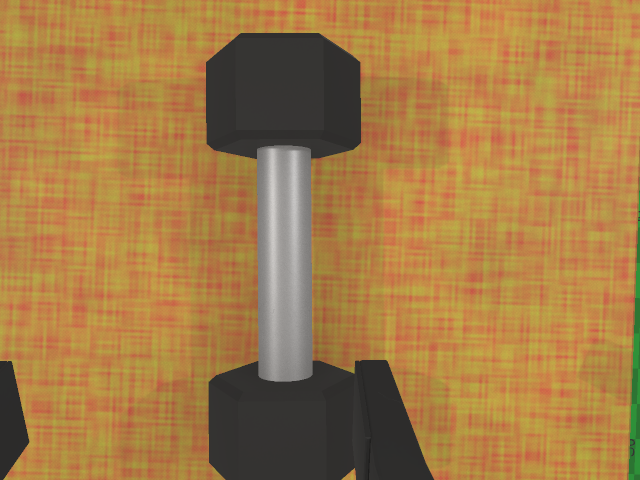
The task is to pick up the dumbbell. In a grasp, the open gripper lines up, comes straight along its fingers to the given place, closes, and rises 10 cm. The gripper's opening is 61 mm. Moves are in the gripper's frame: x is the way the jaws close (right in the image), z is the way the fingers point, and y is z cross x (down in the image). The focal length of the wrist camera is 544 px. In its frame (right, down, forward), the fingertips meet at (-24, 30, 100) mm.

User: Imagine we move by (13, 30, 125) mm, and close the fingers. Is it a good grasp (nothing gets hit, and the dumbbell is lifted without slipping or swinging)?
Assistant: No.
